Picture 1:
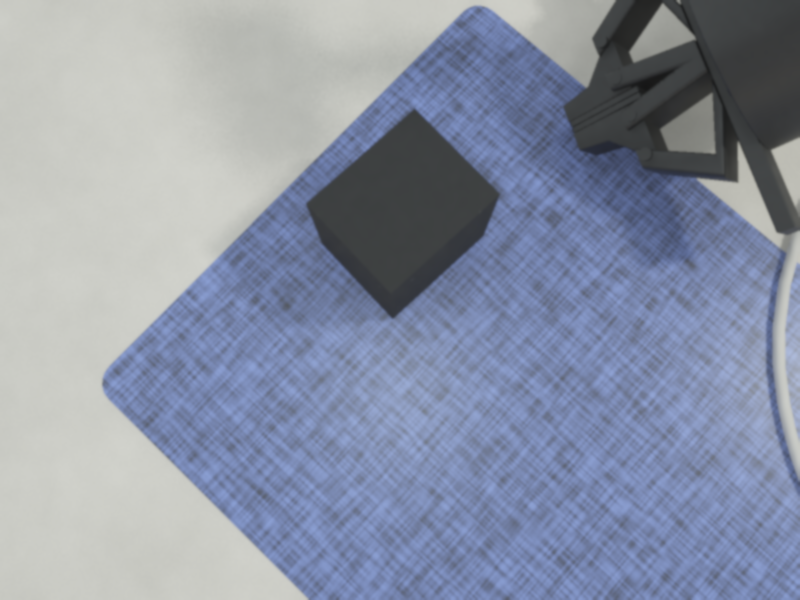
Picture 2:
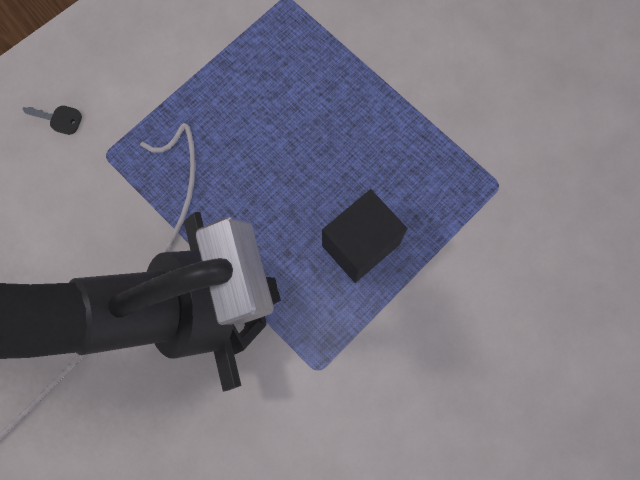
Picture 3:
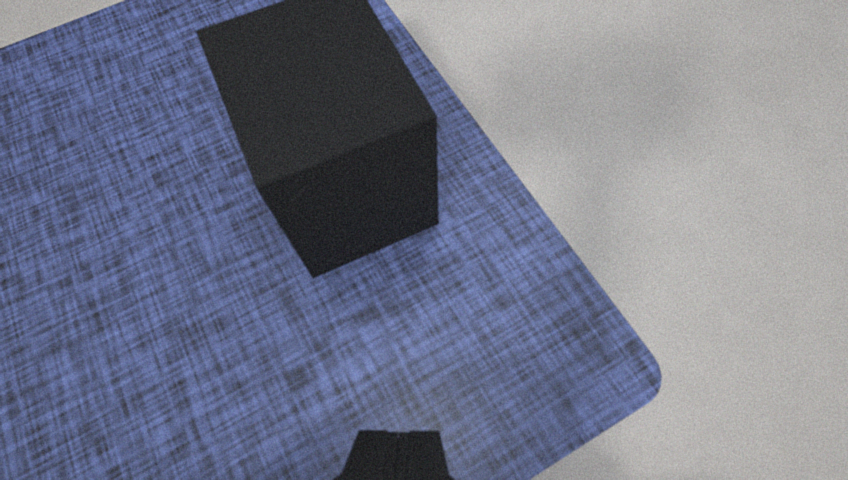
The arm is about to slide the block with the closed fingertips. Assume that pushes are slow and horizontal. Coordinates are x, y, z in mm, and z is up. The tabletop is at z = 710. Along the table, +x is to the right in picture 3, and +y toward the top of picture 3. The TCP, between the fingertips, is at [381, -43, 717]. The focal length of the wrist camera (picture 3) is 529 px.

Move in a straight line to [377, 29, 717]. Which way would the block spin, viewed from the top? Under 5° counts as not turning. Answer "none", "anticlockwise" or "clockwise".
anticlockwise

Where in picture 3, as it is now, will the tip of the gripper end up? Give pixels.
[391, 188]

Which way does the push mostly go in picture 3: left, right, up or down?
up

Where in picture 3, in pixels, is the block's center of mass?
[331, 138]

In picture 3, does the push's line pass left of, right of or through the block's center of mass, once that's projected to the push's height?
Right of it
